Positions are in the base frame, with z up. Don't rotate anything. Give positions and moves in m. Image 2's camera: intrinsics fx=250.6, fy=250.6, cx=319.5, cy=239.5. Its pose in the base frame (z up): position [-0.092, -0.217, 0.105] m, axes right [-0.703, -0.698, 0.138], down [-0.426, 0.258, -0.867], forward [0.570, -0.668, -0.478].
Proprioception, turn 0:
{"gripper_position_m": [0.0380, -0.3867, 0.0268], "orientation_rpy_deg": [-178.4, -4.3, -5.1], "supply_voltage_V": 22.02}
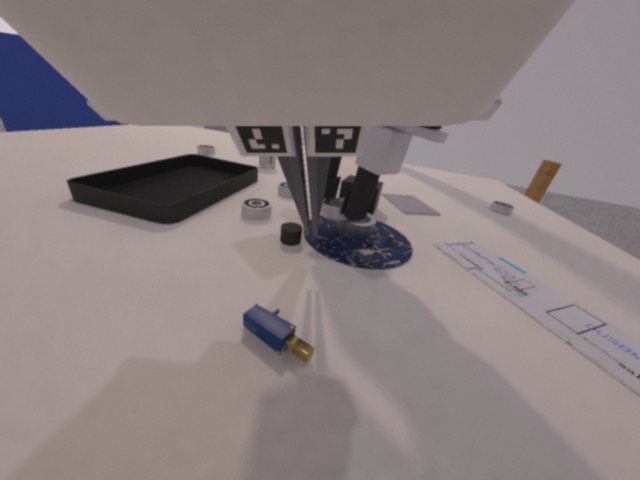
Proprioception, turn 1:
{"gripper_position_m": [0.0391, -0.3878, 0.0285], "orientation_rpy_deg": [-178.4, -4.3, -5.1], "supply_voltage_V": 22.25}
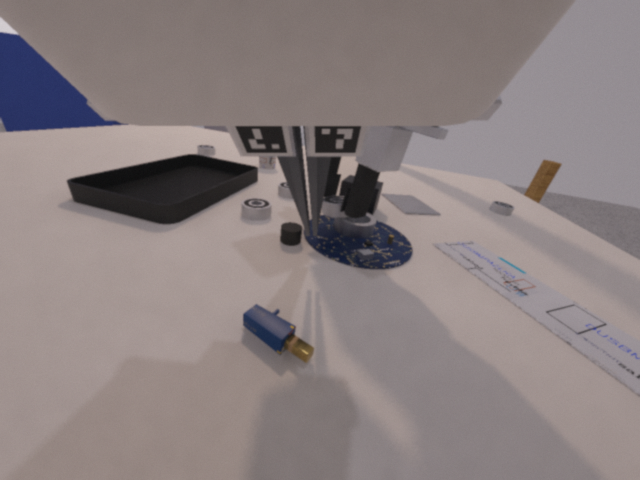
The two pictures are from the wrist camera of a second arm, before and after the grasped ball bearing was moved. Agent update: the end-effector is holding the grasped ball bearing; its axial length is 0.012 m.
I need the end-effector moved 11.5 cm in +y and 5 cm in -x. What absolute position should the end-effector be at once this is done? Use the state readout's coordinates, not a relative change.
[-0.0109, -0.2728, 0.0285]
